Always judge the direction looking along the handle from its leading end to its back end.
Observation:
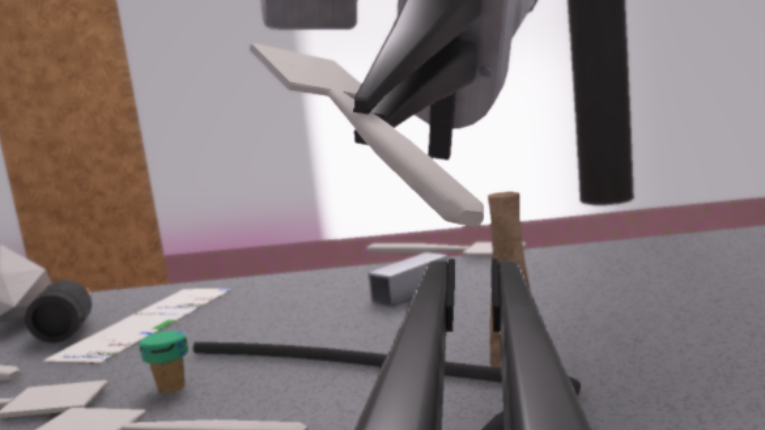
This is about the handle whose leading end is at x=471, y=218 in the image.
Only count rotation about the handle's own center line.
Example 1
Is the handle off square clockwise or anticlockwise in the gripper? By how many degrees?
Clockwise, 16°
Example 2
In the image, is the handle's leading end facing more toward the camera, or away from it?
Toward
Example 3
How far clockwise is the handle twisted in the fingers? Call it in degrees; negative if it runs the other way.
+16
